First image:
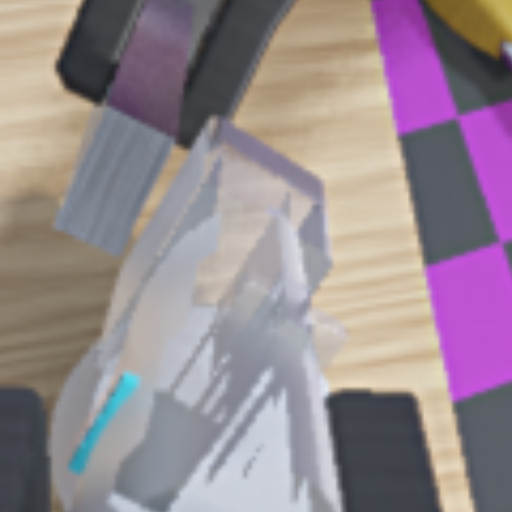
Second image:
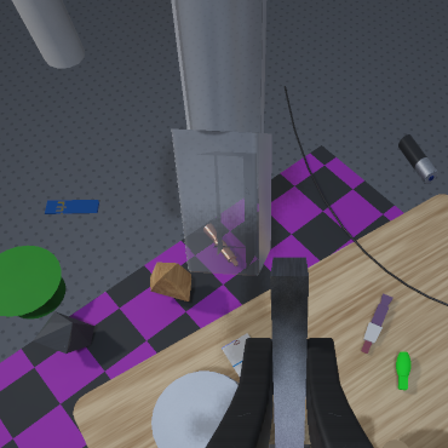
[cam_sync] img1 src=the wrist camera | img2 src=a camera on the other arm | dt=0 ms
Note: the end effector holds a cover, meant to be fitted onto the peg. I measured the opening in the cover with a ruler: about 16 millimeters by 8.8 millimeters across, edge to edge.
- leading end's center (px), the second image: (233, 259)

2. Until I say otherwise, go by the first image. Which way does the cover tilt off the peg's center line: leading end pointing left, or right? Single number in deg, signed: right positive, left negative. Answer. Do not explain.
2
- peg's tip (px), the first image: (113, 184)
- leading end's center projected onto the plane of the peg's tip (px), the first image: (220, 222)
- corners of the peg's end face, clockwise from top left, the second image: (273, 257), (306, 257), (309, 276), (270, 276)

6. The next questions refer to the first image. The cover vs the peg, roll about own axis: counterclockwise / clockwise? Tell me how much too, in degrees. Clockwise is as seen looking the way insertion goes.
clockwise, 4°
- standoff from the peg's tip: 2.0 mm

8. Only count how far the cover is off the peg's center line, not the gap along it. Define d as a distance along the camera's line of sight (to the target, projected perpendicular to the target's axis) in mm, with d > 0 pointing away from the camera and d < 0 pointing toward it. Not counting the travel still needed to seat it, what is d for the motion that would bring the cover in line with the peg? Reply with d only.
-2.6
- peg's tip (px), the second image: (289, 266)
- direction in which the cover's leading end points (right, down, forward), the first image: [0.05, -0.52, 0.85]
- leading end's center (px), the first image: (220, 229)
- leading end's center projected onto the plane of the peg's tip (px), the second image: (234, 267)
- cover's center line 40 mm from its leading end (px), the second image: (222, 23)
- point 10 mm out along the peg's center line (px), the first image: (105, 216)
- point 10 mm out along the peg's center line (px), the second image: (289, 221)

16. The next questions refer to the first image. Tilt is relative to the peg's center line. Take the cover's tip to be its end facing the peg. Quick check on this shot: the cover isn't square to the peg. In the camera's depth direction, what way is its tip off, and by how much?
Away from the camera, 2°
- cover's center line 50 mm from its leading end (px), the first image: (196, 438)

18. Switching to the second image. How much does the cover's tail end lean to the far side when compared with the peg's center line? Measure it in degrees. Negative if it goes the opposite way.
-1

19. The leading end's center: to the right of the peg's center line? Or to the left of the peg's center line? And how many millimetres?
left, 13.1 mm

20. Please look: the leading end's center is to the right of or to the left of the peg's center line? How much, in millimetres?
left, 13.1 mm
